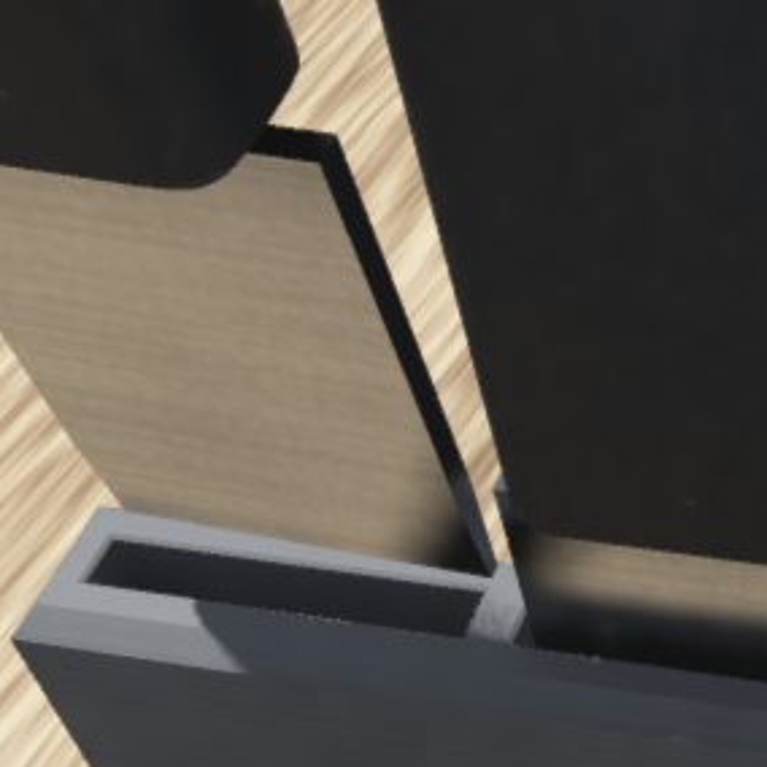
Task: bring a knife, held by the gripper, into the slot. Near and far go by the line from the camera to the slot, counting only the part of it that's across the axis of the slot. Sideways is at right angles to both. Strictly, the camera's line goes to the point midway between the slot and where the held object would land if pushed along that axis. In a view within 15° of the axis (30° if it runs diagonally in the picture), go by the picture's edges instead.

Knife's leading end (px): (308, 537)
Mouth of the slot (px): (282, 584)
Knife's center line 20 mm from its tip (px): (196, 325)
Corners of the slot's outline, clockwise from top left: (111, 536), (484, 588), (462, 635), (82, 580)
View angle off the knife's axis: 43 degrees
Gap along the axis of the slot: 9 mm
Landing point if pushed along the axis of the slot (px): (344, 627)
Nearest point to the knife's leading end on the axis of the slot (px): (243, 494)
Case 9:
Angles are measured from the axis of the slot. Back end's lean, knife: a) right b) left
b
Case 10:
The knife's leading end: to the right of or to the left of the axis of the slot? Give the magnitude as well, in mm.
3 mm right
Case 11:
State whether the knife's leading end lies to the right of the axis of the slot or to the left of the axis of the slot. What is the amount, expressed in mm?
3 mm right
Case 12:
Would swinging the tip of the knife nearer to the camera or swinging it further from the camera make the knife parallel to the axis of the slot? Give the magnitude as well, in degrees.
5 degrees nearer
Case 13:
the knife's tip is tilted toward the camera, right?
no
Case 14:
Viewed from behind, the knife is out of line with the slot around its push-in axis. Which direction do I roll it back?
Counterclockwise
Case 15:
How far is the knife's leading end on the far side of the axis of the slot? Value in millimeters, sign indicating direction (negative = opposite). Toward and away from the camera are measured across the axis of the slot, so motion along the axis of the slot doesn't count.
-6
